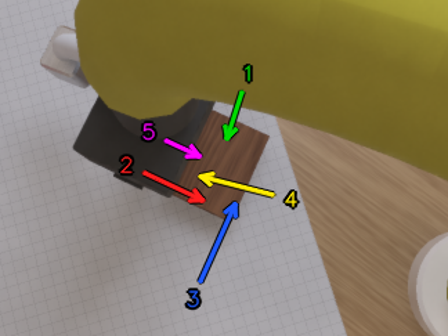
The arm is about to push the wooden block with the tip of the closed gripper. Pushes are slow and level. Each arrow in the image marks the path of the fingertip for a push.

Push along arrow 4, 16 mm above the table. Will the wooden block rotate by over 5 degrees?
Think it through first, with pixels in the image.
The push goes from [272, 194] to [200, 176].
In the image, it goes mostly left.
The center of mass is at [218, 165].
The push's line passes below the center of mass.
Pushing left, below the center of mass, turns it clockwise.
Answer: Yes.
